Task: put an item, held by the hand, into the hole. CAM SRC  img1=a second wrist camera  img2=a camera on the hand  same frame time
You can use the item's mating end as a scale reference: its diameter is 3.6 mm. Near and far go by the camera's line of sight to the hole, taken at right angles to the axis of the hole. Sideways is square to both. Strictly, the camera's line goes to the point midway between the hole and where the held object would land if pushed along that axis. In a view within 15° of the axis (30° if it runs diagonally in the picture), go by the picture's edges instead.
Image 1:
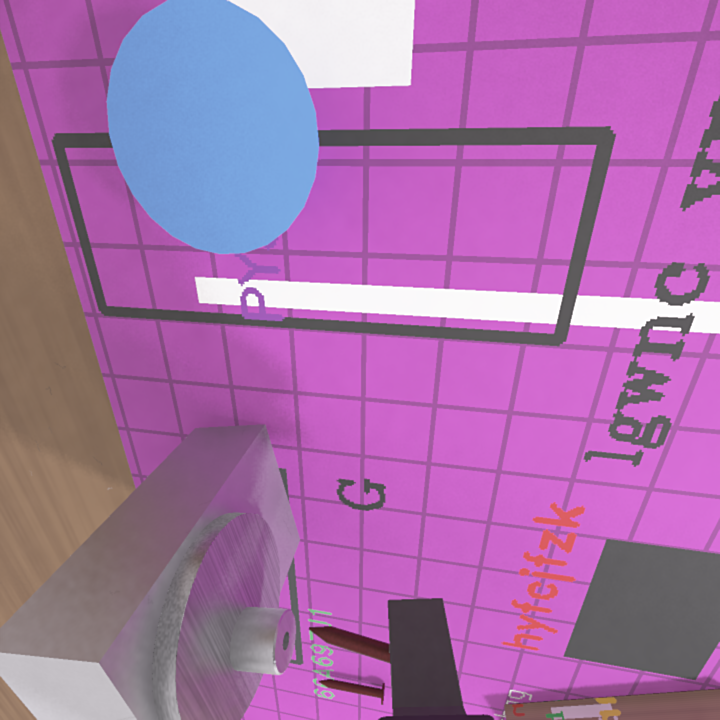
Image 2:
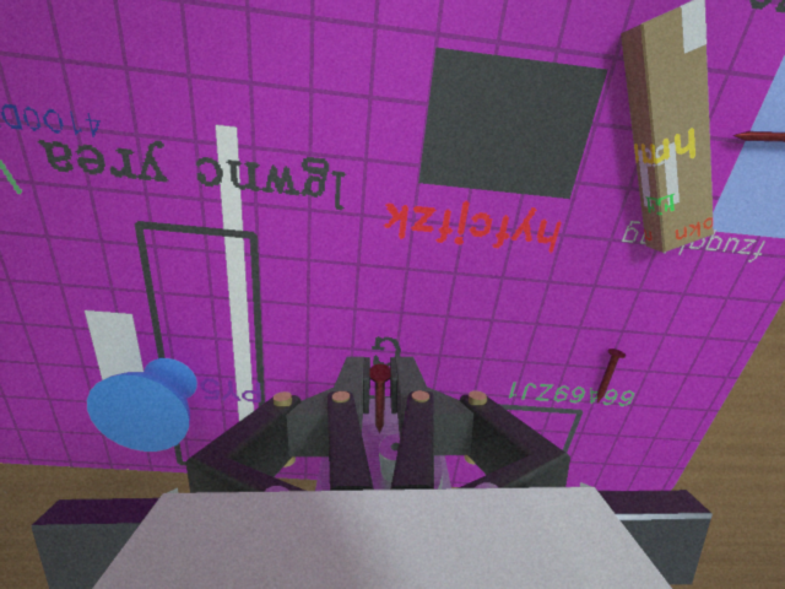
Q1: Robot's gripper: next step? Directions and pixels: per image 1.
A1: Tilt the item's rear end 10° up in the image, pivoting on its tip. Move the item 2.9 mm down in the image and 4.9 mm farther from the camera. Then push it straight in.
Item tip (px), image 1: x=309, y=628
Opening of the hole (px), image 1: x=286, y=640
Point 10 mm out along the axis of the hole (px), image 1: x=323, y=643
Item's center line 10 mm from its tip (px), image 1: x=347, y=640
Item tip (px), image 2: x=379, y=432
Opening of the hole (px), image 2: x=395, y=446
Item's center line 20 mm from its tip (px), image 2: x=380, y=396
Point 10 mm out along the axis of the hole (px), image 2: x=394, y=426
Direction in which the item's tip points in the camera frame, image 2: [-0.02, 0.85, 0.52]
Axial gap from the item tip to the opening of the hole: 7.5 mm
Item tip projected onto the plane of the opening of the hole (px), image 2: x=381, y=447
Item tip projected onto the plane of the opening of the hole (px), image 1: x=280, y=626
